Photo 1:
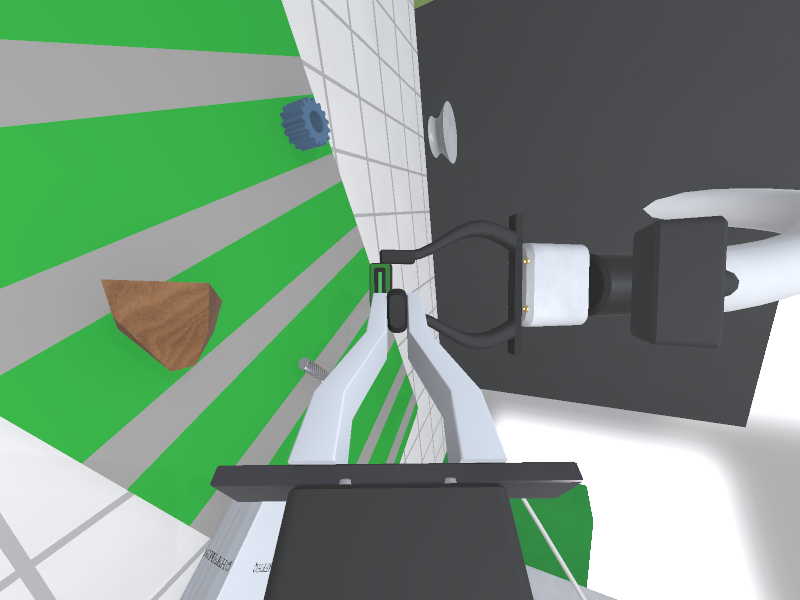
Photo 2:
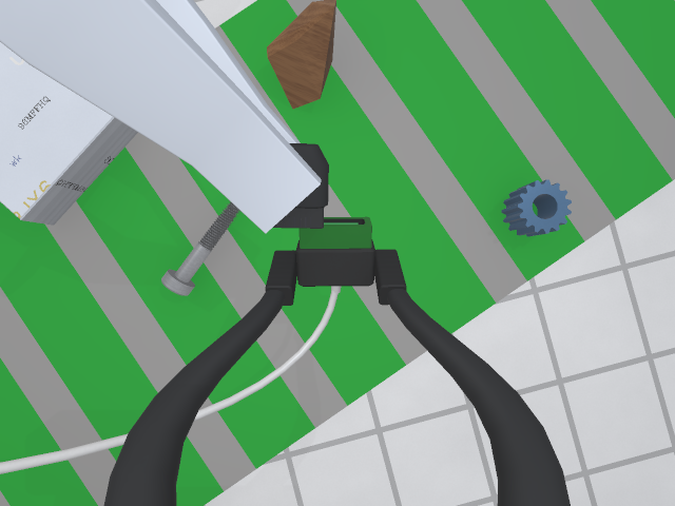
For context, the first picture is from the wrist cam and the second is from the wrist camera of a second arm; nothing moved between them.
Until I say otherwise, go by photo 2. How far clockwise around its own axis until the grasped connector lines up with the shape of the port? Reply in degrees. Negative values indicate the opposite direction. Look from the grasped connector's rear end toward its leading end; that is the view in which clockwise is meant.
+1.2

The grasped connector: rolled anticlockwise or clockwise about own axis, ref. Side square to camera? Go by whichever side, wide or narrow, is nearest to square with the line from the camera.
Clockwise

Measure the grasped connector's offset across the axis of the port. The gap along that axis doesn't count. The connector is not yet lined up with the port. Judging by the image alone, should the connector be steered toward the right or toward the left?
Toward the right

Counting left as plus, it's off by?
15.3 mm

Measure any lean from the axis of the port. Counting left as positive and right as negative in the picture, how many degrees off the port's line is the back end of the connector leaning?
-2.0°

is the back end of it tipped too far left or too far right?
right

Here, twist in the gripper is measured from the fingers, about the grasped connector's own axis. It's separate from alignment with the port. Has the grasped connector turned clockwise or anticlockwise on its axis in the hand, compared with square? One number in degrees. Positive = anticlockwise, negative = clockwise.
+1.2

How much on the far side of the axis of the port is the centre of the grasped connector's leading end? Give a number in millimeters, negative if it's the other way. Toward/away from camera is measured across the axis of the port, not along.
-9.8

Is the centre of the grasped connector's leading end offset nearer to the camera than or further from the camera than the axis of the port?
Nearer

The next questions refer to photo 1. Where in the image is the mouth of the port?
(379, 285)

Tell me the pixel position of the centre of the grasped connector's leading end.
(397, 309)

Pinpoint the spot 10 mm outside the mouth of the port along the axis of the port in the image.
(378, 285)

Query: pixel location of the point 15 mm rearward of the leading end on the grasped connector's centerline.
(397, 310)

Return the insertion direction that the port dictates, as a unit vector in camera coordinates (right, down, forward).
[-0.01, -0.04, 1.00]

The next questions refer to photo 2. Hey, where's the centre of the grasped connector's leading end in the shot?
(292, 225)

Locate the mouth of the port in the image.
(335, 221)

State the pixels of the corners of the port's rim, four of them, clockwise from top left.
(306, 219), (364, 218), (365, 224), (305, 224)

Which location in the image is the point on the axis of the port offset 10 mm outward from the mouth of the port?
(335, 195)

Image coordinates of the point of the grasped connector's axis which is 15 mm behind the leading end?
(291, 181)

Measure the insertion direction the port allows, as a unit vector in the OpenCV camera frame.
[0.00, 0.91, 0.41]

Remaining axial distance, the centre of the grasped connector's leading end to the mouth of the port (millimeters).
2.2 mm

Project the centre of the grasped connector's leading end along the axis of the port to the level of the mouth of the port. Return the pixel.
(293, 231)

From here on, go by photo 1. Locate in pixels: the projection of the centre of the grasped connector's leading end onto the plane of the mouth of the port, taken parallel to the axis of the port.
(397, 308)
